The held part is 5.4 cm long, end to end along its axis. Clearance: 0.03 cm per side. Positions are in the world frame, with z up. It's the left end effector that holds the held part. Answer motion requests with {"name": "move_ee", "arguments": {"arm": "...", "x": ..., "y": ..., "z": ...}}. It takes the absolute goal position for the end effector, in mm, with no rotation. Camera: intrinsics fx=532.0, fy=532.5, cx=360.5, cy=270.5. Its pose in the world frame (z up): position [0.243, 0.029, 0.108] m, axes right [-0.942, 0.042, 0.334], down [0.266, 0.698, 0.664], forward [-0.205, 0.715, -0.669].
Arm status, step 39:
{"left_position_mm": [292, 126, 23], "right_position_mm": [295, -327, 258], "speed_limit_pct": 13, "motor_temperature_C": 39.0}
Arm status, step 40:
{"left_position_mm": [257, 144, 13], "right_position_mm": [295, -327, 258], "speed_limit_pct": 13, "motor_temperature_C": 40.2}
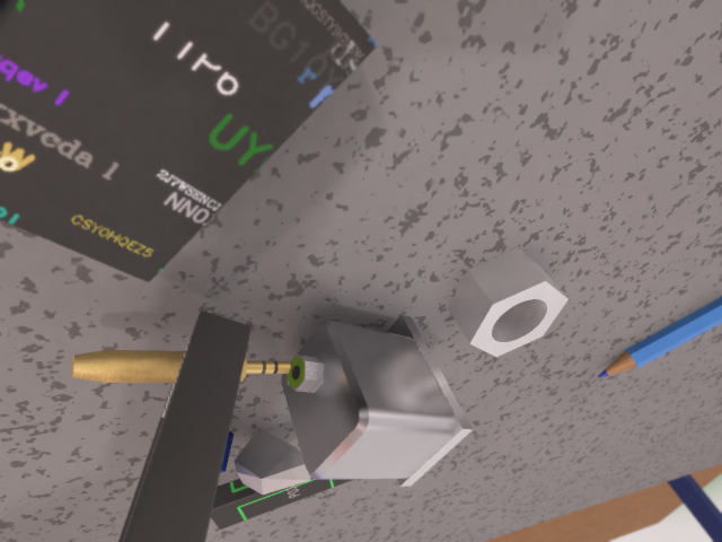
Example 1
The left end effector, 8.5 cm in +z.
{"name": "move_ee", "arguments": {"arm": "left", "x": 257, "y": 144, "z": 98}}
